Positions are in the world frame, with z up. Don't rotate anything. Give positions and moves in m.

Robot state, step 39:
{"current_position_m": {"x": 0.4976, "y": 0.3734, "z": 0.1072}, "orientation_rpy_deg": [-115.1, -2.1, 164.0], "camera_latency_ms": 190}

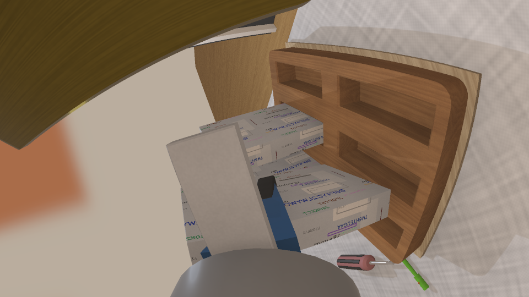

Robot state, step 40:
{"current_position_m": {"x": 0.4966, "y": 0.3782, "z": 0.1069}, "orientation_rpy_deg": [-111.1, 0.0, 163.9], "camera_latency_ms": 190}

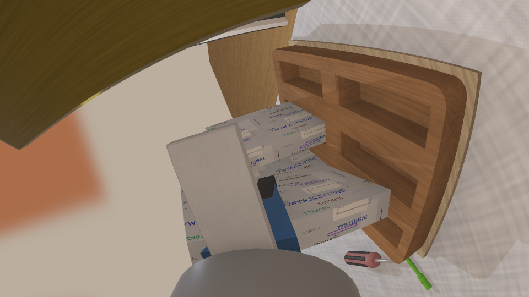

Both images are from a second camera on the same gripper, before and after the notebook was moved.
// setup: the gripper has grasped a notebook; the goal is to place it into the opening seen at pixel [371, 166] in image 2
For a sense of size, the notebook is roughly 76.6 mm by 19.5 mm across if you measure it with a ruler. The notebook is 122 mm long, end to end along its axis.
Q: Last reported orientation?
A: [-111.1, 0.0, 163.9]

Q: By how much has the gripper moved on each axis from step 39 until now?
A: {"x": -0.0010, "y": 0.0048, "z": -0.0003}

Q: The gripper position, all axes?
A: {"x": 0.4966, "y": 0.3782, "z": 0.1069}
